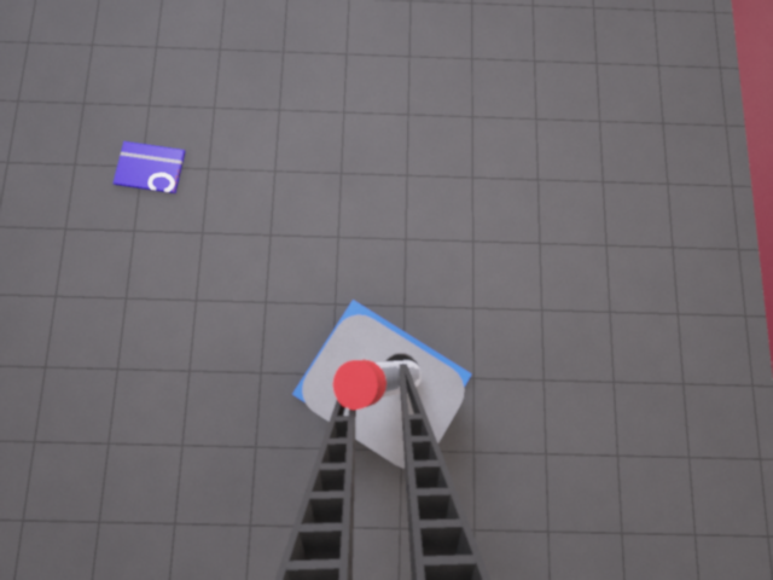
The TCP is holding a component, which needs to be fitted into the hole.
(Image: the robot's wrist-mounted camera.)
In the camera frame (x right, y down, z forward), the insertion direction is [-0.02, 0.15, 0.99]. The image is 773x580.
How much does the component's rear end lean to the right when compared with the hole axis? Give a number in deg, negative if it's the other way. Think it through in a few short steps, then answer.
Tip at x=408, y=375
50 mm back along its center line: x=363, y=383
If it were straight, that would be at x=418, y=381
The difference has a component of 54.3 px to the left
At about 3.03 px/mm, that's 54.3 / 3.03 = 17.9 mm
Its rear end leans asin(17.9 / 50) = 21° that way, so its tip points to the right
Answer: -21
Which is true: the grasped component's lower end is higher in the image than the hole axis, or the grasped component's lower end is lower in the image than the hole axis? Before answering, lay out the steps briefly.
Tip at x=408, y=375, hole at x=400, y=372
Gap along the axis ≈ 6.3 mm
Pushed straight in, it lands at x=407, y=374
Its miss has a component of 2.7 px toward the bottom of the picture
Scale that way ≈ 2.24 px/mm
Offset = 2.7 / 2.24 = 1.2 mm
Answer: lower
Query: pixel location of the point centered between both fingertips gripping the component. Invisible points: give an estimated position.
x=377, y=368
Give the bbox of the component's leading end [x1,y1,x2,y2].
[395, 362, 420, 388]
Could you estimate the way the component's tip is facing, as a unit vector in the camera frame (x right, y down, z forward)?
[0.34, 0.13, 0.93]
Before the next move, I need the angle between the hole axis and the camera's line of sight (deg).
3 degrees
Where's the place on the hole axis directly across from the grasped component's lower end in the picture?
x=401, y=372
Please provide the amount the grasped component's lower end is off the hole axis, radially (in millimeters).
3.1 mm
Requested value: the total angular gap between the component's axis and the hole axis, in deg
21 degrees
